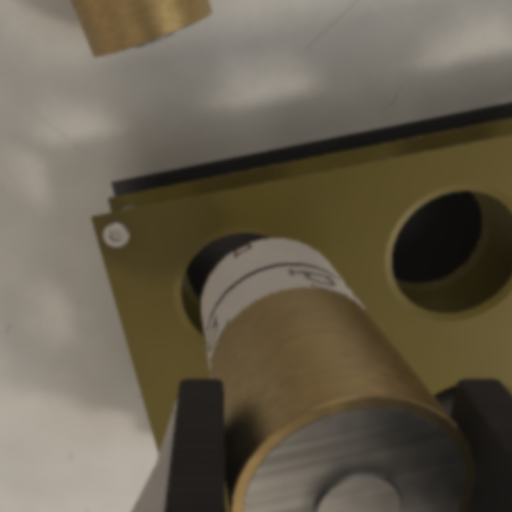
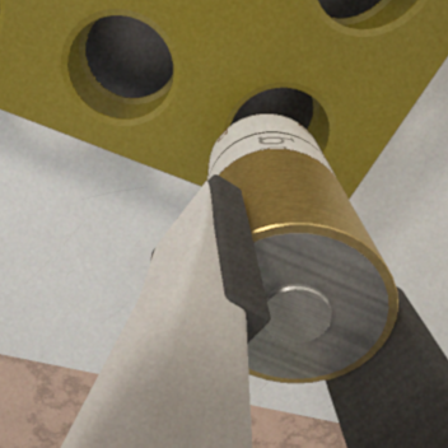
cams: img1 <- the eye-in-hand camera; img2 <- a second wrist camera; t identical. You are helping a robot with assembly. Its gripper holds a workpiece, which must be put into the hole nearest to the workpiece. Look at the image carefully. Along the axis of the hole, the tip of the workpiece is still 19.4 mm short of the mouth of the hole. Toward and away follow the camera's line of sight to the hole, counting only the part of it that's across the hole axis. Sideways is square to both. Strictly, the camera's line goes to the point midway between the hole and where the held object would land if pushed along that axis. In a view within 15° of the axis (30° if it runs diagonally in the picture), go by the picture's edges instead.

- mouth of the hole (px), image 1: [244, 294]
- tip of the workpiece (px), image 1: [271, 304]
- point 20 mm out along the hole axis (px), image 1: [247, 326]
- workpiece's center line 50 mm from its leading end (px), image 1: [331, 447]
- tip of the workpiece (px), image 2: [264, 166]
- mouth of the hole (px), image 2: [279, 136]
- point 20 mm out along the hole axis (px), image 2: [290, 163]
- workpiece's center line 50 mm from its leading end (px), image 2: [286, 270]
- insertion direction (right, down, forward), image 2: [0.02, -0.41, 0.91]
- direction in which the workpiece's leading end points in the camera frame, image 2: [0.08, -0.34, 0.94]
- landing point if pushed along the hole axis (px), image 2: [256, 140]
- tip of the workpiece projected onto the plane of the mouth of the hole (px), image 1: [264, 275]

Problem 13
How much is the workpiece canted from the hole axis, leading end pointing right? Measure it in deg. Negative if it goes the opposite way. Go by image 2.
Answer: 1

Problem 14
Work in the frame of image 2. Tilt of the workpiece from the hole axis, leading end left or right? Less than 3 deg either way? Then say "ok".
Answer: ok

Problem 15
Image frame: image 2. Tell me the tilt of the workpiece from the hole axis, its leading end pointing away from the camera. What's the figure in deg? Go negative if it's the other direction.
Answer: 5

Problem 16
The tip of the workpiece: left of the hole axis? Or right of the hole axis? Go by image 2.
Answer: left

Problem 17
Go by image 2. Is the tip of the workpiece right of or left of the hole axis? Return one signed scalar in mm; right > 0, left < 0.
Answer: -7.6

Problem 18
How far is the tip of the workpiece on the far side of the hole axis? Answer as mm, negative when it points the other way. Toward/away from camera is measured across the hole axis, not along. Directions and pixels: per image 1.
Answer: -4.5

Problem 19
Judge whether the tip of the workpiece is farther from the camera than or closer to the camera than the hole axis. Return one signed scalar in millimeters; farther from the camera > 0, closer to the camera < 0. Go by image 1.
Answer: -4.5
